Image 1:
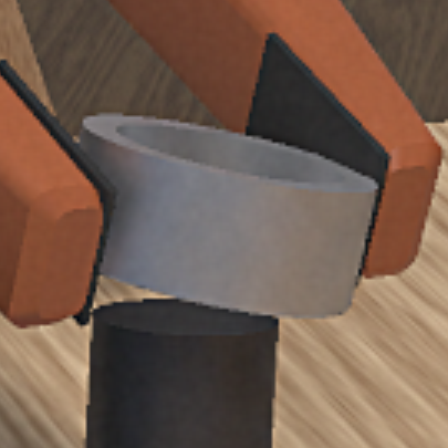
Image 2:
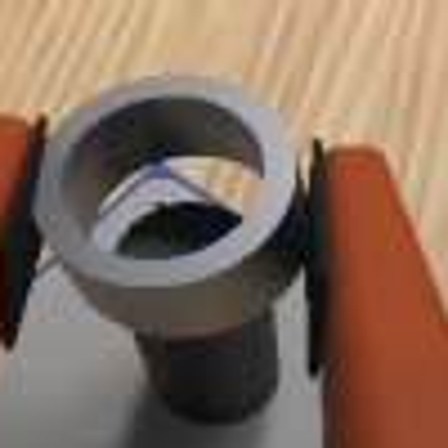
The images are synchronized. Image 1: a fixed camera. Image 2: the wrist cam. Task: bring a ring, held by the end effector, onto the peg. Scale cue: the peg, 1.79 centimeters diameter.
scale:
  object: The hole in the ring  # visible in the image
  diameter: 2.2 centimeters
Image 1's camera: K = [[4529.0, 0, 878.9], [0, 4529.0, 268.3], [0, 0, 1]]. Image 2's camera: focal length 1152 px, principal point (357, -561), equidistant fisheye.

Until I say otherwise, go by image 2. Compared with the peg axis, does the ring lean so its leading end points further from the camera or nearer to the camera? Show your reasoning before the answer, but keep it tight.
Leading end at (187, 231)
10 mm back along its center line: (166, 185)
If it were straight, that would be at (178, 191)
The difference has a component of 8.5 px further from the camera
At about 7.86 px/mm, that's 8.5 / 7.86 = 1.1 mm
Its back end leans asin(1.1 / 10) = 6° that way, so its leading end points nearer to the camera
Final answer: Nearer
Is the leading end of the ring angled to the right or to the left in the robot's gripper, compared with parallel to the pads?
Right
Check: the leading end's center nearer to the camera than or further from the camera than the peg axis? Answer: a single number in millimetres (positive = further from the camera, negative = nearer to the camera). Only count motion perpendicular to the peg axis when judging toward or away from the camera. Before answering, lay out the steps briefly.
Image 2: leading end at (187, 231), peg at (190, 266)
Image 1: leading end at (203, 277), peg at (185, 317)
Let g be the gap along the axis, d the offset away from image 2's camera, and s the offset to the right in image 2
s ≈ 0.5 mm
In image 2 it looks 4.1 mm out along the axis: 0.43 g + 0.9 d = 4.1
In image 1 it looks 3.8 mm out along the axis: 0.98 g - 0.14 d - 0.14 s = 3.8
Solving: g = 4.3 mm, d = 2.5 mm
Final answer: 2.5
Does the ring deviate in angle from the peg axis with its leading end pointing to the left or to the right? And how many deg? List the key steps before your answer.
Leading end at (187, 231)
10 mm back along its center line: (166, 185)
If it were straight, that would be at (178, 191)
The difference has a component of 11.2 px to the left
At about 9.47 px/mm, that's 11.2 / 9.47 = 1.2 mm
Its back end leans asin(1.2 / 10) = 7° that way, so its leading end points to the right
Final answer: Right, 7 degrees
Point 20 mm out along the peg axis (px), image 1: (196, 111)
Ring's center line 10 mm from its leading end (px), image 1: (225, 176)
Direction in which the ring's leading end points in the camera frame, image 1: [-0.24, 0.96, 0.14]
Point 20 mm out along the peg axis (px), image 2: (173, 187)
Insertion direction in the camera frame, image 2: [-0.02, 0.91, 0.41]
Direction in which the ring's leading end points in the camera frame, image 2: [0.12, 0.93, 0.34]
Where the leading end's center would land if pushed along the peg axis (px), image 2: (190, 247)
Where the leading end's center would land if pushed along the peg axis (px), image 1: (200, 322)
